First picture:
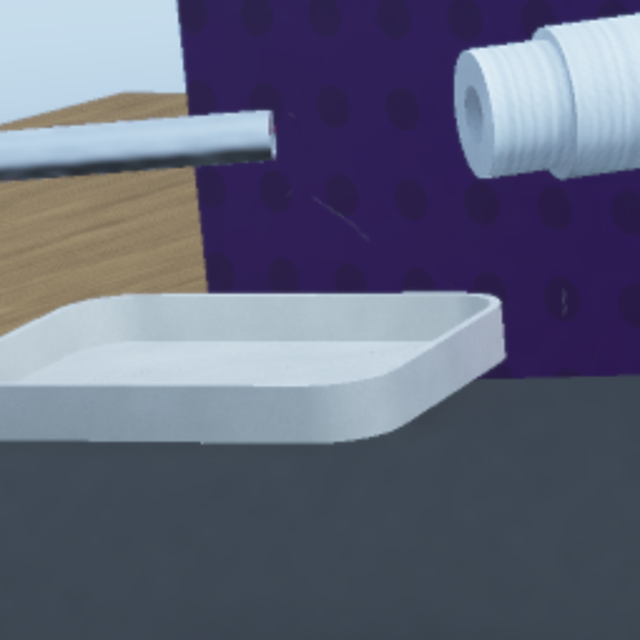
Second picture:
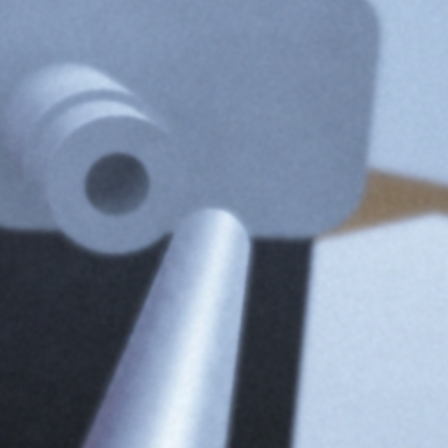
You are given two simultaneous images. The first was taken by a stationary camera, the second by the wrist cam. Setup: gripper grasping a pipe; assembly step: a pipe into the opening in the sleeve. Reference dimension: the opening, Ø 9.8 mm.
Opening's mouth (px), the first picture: (474, 114)
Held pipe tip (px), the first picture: (272, 135)
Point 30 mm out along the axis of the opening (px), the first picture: (300, 139)
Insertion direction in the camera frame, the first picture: [0.96, -0.16, 0.24]
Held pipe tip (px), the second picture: (211, 244)
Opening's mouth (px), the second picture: (117, 184)
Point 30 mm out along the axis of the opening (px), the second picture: (170, 245)
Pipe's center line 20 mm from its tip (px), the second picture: (195, 302)
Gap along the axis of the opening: 35.4 mm
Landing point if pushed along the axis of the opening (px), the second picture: (138, 173)
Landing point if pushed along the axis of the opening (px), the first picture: (478, 105)
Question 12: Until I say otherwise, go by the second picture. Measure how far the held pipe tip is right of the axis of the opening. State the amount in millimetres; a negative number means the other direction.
3.1
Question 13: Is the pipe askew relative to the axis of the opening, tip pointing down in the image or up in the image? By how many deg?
1° down
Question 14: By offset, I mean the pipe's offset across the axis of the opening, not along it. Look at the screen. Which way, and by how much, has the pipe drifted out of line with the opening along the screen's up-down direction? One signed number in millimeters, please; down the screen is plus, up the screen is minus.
-1.8 mm
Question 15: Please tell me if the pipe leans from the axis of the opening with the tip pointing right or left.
Right
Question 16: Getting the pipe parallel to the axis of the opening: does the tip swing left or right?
Left
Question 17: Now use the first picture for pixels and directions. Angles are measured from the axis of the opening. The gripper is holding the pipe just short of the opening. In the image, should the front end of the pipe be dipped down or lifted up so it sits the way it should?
up
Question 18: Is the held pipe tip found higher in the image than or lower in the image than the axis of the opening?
Higher
